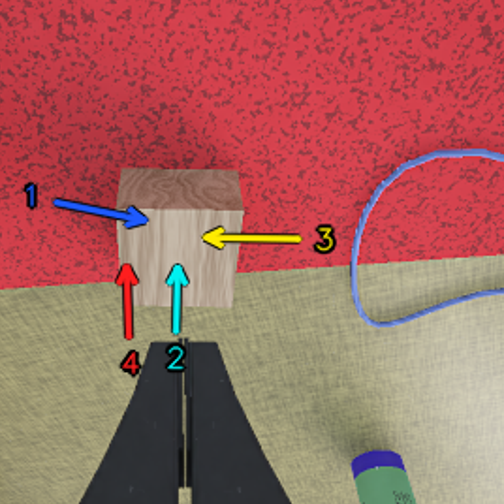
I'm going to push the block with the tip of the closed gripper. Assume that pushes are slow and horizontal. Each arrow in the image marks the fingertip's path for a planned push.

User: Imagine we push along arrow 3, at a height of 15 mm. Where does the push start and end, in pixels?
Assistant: From [298, 239] to [206, 237]

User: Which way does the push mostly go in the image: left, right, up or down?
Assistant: left

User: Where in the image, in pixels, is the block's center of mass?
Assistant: [178, 239]

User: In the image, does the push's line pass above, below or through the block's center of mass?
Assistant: Through it

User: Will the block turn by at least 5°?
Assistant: No.
